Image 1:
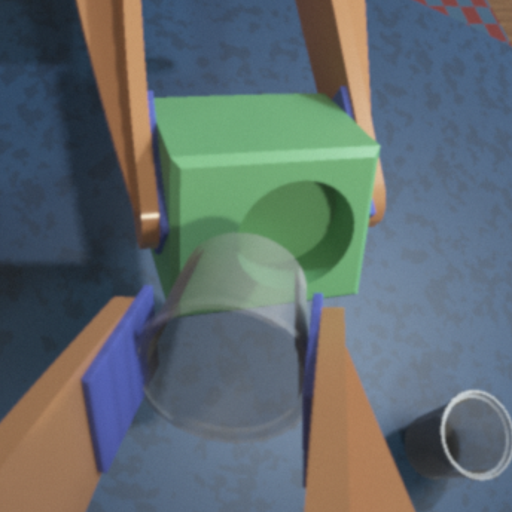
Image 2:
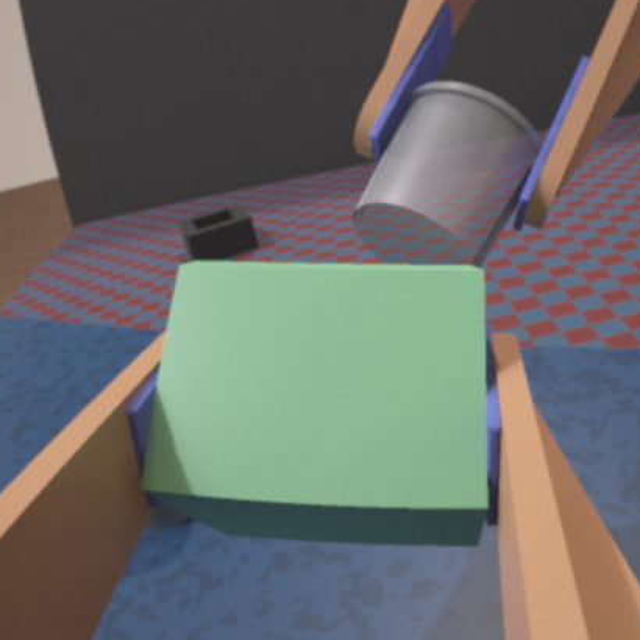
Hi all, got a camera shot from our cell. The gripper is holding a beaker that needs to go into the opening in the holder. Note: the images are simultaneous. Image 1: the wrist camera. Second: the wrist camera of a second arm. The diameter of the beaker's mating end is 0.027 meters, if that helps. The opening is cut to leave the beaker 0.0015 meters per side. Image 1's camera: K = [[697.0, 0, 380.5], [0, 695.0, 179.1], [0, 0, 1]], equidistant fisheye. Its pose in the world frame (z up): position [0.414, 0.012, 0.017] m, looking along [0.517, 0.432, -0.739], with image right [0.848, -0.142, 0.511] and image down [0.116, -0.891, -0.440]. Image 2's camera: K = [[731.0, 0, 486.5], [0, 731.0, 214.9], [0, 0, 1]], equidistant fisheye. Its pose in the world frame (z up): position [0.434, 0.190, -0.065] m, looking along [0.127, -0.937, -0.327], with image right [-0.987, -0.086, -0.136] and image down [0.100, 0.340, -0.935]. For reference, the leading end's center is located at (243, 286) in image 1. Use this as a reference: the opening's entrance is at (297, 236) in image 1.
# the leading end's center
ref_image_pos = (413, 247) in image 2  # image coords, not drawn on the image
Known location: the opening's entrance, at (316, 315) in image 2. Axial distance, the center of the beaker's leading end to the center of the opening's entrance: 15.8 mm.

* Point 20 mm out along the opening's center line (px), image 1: (327, 283)
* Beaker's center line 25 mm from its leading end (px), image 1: (226, 362)
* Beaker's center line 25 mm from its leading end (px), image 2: (463, 155)
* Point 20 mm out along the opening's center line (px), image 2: (326, 224)
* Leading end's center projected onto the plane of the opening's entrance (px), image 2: (410, 320)
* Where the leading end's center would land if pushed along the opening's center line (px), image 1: (225, 248)
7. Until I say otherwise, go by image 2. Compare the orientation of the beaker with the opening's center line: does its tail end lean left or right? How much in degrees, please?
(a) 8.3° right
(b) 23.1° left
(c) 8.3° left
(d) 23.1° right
d
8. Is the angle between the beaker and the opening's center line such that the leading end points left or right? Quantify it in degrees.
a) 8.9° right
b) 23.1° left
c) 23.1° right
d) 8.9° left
b
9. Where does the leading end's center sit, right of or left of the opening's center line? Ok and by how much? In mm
Right, 17.6 mm
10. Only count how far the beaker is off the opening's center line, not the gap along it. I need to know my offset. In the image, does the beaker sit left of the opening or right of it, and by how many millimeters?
Right of it, 17.6 mm
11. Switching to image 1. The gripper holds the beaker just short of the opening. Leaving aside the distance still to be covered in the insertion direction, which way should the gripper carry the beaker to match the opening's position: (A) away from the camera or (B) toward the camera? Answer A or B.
A
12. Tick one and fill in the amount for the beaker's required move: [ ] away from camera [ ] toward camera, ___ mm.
Away from camera, 7.1 mm
